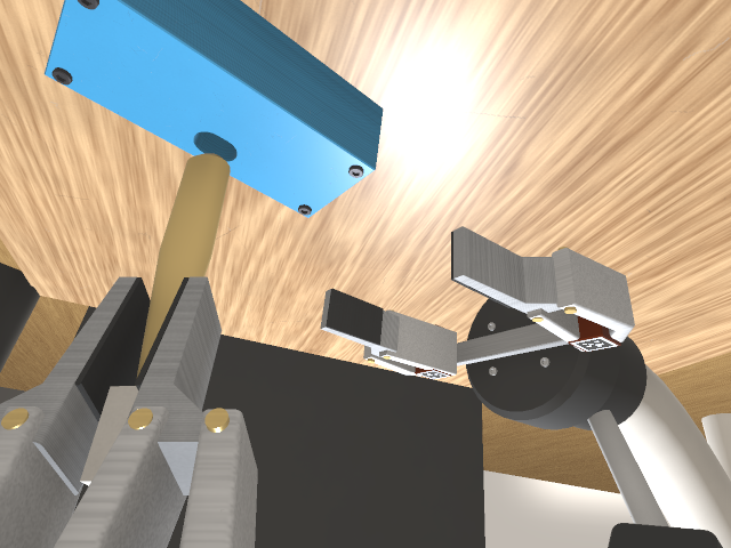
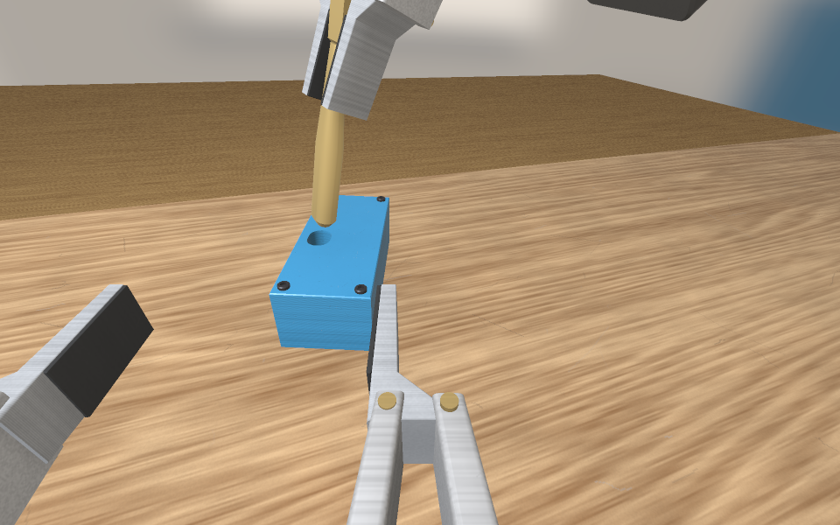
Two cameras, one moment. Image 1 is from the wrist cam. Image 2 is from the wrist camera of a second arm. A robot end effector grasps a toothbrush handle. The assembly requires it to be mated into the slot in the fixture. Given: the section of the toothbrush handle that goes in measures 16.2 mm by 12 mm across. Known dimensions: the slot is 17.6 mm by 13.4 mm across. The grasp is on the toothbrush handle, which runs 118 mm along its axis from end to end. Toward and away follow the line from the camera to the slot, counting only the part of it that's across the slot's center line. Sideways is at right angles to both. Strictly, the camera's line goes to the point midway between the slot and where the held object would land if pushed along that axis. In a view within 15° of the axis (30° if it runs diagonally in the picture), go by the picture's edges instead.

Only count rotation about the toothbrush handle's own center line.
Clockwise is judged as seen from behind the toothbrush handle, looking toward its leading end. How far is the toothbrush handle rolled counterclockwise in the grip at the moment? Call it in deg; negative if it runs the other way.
0
